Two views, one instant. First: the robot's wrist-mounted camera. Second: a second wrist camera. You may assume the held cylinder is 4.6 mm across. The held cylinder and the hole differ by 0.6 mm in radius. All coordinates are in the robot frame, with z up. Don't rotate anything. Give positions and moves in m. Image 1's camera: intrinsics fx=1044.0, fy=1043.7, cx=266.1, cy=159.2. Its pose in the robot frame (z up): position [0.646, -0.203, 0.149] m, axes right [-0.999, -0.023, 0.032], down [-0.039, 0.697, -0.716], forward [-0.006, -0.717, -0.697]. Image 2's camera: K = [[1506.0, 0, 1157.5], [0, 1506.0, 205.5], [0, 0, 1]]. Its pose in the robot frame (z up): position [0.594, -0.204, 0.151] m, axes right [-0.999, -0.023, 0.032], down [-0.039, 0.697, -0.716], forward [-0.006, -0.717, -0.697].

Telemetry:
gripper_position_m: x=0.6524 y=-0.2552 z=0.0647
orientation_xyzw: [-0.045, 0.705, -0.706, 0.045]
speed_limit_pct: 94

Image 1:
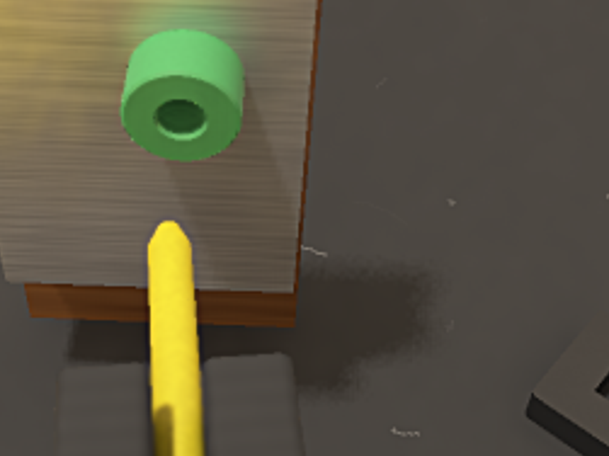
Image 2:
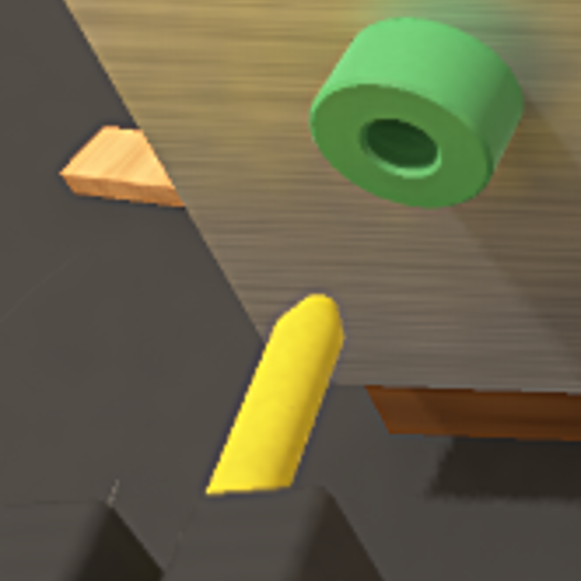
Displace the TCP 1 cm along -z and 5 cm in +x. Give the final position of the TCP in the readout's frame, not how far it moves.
x=0.7024 y=-0.2552 z=0.0547
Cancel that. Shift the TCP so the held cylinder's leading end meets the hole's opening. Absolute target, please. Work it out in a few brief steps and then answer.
Now at x=0.6524 y=-0.2552 z=0.0647
Move by x=0.0000 y=-0.0164 z=0.0011
x: 0.6524 + 0.0000 = 0.6524
y: -0.2552 - 0.0164 = -0.2716
z: 0.0647 + 0.0011 = 0.0658
Answer: x=0.6524 y=-0.2716 z=0.0658
